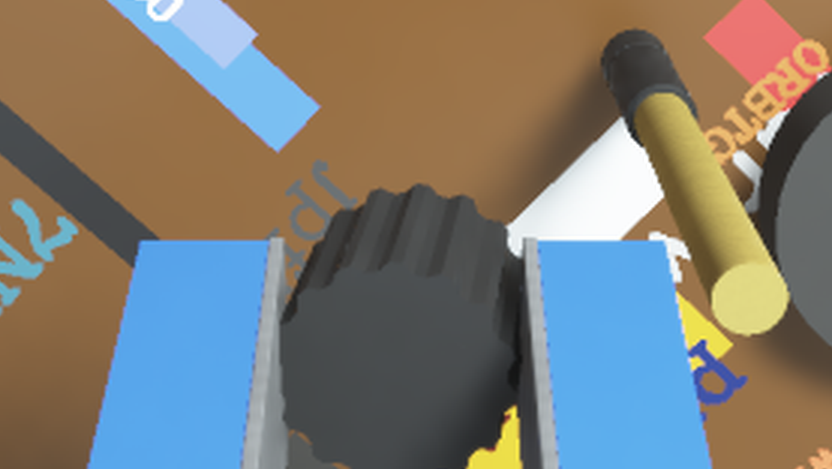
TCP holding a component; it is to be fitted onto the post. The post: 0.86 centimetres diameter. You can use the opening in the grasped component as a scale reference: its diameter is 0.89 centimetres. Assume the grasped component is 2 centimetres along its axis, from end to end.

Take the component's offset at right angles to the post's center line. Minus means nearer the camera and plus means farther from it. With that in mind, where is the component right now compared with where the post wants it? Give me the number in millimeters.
-11.5 mm
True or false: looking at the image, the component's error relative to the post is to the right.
False
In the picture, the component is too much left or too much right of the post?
Too much left
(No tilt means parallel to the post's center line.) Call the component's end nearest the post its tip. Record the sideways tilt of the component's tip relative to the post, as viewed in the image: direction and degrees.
Right, 7.6°
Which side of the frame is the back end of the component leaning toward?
Left
